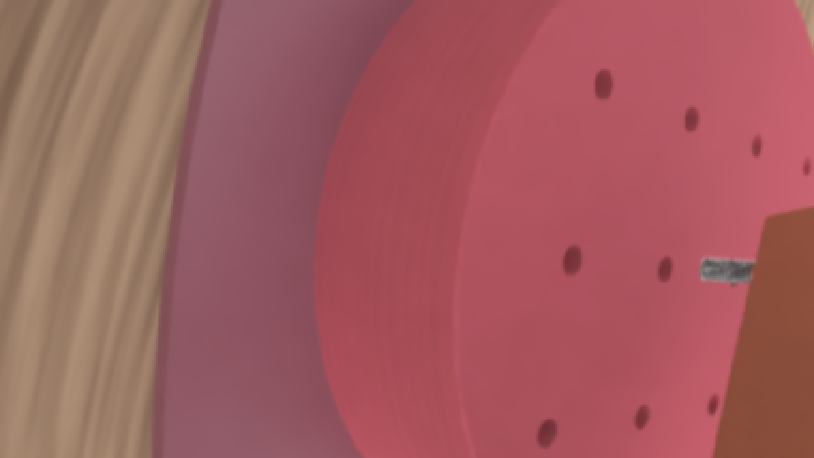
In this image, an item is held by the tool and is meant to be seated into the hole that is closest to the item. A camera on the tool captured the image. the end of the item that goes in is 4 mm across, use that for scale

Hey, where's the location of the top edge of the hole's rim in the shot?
[668, 256]

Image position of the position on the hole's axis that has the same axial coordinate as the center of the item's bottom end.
[703, 276]

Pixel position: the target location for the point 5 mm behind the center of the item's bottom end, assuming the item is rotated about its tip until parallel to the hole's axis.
[730, 273]

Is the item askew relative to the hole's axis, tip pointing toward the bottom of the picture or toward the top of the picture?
down

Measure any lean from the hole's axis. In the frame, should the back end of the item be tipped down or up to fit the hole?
down

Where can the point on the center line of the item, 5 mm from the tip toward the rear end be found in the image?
[731, 270]

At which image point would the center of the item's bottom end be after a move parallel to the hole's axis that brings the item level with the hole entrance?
[666, 261]

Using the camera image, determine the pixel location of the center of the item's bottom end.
[704, 268]

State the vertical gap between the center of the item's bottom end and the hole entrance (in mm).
8

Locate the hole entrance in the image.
[665, 269]

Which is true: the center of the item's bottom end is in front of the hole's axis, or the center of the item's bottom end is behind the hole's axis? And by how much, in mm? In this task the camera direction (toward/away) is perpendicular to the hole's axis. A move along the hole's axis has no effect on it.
0 mm
